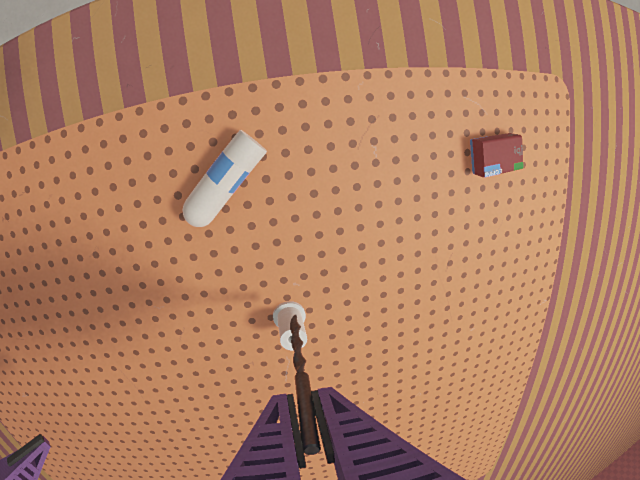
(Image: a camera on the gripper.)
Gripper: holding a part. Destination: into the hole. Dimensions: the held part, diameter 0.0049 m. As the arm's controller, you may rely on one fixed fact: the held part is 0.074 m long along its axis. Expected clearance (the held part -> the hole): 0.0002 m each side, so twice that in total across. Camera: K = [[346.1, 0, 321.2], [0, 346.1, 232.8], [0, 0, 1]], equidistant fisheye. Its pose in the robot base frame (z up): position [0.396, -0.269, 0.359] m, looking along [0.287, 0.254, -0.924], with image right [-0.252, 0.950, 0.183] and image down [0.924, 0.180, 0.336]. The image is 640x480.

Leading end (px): [294, 319]
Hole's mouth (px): [293, 340]
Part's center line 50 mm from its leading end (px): [304, 394]
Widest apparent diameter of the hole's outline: 11 px
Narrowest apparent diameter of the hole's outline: 9 px
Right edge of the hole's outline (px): [299, 338]
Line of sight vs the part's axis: 29°
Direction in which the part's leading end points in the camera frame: [-0.13, -0.26, 0.96]
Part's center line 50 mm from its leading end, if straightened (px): [313, 402]
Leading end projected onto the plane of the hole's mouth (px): [294, 317]
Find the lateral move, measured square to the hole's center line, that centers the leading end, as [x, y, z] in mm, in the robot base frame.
[12.4, 2.5, 0.0]
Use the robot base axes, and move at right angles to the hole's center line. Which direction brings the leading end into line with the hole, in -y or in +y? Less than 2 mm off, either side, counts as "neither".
+y
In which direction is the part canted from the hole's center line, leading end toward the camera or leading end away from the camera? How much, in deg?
Away, 5°
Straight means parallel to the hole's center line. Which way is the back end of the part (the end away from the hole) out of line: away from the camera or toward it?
Toward it
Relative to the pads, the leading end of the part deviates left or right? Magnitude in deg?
Right, 3°
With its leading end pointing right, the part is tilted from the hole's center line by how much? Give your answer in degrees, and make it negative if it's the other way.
3
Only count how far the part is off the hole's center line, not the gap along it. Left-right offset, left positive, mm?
-2.2 mm
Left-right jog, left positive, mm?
2.2 mm
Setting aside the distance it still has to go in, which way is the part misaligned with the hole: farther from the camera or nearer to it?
Nearer
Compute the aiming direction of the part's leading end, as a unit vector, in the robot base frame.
[0.06, 0.08, -1.00]
